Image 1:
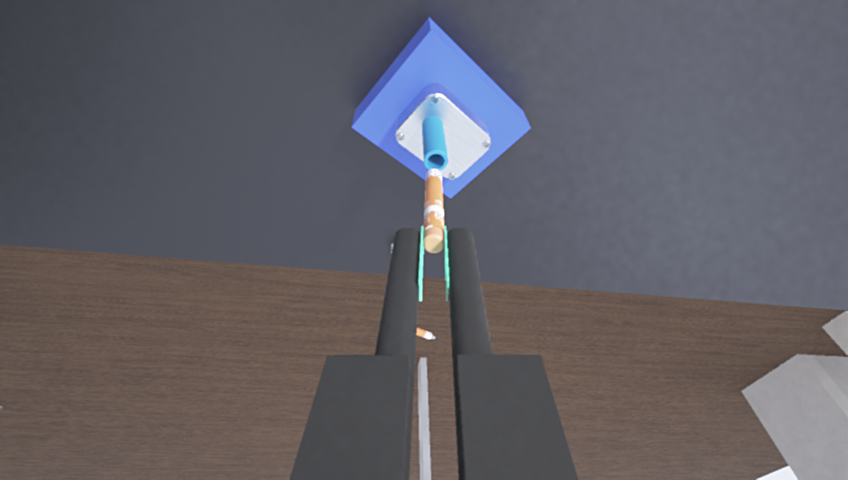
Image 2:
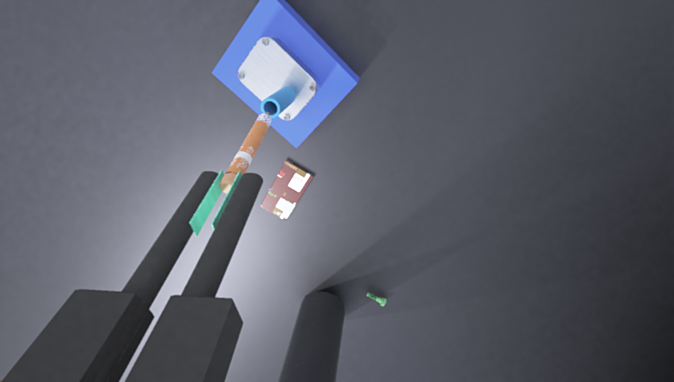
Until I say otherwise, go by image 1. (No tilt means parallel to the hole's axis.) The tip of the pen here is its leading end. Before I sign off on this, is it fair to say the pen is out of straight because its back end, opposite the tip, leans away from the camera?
No

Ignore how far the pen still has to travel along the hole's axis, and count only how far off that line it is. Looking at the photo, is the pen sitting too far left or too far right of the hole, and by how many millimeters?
Too far left, 1.8 mm

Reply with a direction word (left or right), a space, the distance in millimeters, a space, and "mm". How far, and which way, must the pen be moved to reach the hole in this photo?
right 1.8 mm

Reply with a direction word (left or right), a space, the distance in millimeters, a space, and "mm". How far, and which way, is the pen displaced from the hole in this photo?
left 1.8 mm

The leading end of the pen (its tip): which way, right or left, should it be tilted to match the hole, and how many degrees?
Left, 2°

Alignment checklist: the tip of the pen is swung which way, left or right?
right

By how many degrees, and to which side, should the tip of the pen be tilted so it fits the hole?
2° to the left
